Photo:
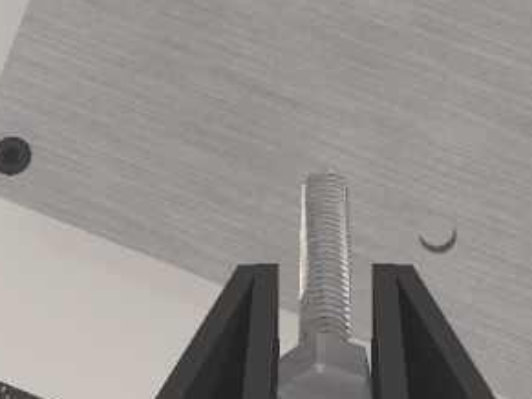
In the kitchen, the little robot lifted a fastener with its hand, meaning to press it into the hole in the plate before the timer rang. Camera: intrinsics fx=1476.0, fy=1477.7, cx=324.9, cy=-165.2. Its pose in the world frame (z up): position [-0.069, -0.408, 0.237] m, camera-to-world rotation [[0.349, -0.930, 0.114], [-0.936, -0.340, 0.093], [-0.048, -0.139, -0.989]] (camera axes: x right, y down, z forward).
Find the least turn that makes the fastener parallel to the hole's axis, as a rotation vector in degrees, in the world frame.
[-11, 23, 0]
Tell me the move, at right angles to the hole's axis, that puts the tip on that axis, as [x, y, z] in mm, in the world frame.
[-7.3, -14.7, 0.0]
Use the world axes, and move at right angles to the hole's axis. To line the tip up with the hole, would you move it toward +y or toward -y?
-y
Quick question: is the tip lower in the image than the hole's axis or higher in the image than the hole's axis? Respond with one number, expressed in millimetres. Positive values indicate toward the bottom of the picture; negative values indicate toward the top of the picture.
-12.0
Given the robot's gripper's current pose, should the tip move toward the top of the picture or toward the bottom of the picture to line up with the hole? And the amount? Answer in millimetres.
Down, 12.0 mm
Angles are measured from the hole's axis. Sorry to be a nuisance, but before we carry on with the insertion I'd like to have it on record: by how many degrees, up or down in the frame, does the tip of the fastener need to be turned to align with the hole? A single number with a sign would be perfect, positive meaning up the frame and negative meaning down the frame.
-26°
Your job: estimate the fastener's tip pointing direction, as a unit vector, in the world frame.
[0.39, 0.19, -0.90]
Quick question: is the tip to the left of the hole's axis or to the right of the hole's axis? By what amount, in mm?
Left, 11.3 mm
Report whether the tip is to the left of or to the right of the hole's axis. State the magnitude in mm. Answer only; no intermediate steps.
Left, 11.3 mm
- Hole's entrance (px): (437, 234)
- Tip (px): (325, 187)
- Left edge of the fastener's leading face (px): (302, 187)
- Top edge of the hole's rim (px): (437, 215)
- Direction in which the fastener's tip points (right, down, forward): [0.00, -0.30, 0.95]
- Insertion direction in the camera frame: [0.05, 0.14, 0.99]
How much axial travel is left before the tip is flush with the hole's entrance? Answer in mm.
Can't tell exactly when looking along the axis: probably 52 to 72 mm. A look from the side would settle it.
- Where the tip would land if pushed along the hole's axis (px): (349, 138)
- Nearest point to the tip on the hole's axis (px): (459, 333)
